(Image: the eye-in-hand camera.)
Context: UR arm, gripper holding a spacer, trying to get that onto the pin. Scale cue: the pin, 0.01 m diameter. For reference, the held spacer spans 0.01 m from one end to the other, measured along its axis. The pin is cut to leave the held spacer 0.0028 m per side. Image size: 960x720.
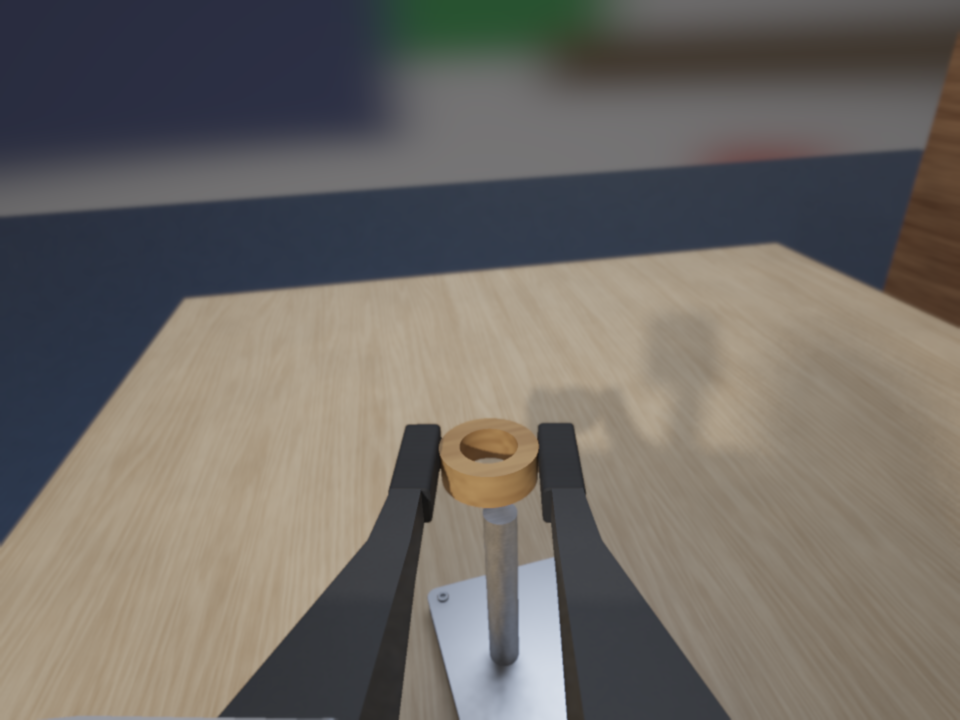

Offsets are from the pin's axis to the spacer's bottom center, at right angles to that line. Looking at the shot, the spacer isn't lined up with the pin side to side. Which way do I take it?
Right

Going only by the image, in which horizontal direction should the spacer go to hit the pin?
Rightward

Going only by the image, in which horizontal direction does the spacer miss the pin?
Leftward
